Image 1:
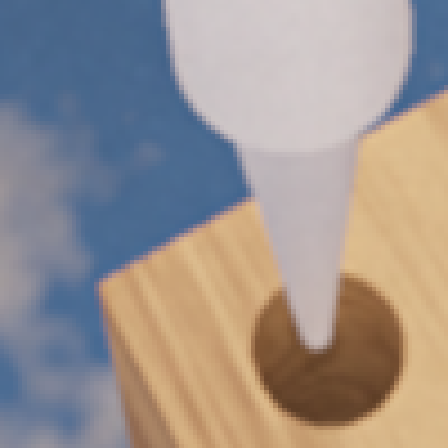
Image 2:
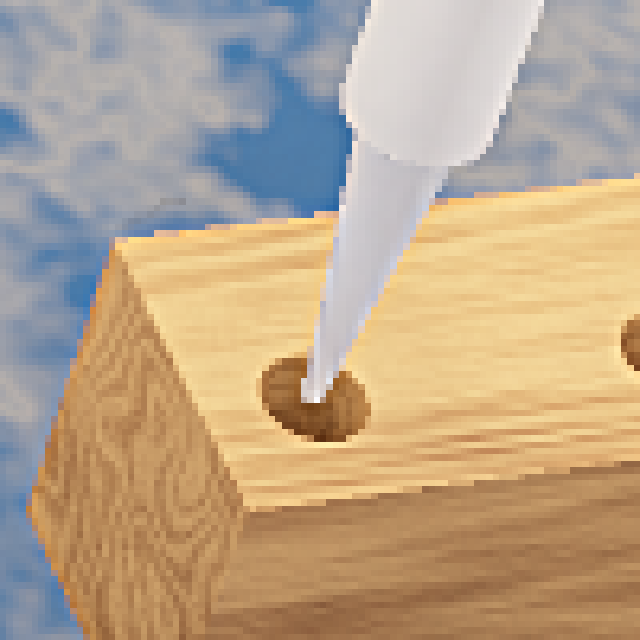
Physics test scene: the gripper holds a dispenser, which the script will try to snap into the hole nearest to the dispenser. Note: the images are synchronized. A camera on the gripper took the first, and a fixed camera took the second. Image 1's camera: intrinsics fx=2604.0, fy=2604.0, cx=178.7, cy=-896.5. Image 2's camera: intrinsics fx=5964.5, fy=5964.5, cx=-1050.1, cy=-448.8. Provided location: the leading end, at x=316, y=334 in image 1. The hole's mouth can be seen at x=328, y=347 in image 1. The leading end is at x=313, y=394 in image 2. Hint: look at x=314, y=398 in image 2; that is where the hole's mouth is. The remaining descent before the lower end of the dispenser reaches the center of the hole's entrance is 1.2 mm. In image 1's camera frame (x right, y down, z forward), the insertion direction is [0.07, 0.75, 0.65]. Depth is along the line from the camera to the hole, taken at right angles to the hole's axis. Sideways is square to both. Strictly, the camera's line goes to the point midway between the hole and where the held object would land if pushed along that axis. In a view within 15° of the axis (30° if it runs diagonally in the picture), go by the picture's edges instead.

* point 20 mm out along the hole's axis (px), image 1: x=316, y=200
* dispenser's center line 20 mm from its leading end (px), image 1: x=303, y=184
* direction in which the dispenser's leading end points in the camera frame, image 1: [0.07, 0.75, 0.65]
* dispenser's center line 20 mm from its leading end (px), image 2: x=368, y=243
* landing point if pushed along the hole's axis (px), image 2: x=309, y=404
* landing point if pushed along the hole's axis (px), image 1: x=316, y=342
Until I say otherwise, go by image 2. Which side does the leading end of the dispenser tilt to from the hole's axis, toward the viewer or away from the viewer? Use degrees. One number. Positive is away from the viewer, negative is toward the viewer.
0
